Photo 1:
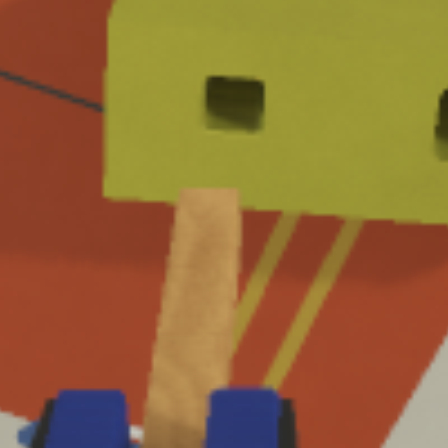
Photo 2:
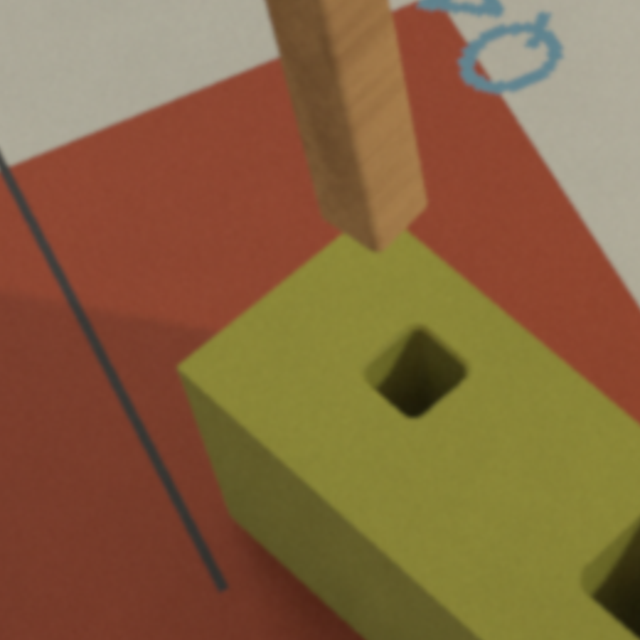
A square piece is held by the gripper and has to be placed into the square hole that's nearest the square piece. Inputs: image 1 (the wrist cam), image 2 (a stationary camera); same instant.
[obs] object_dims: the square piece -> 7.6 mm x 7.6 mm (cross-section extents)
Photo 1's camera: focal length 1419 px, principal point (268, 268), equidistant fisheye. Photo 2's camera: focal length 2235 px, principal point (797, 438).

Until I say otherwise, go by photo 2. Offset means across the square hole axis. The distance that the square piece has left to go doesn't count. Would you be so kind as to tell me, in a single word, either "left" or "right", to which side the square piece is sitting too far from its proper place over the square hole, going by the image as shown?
left
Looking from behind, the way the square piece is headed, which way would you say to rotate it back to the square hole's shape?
Clockwise.
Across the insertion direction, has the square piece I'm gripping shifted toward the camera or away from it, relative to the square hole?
It has shifted away from the camera.
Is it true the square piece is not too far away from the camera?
No
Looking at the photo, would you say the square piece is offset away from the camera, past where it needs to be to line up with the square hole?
Yes
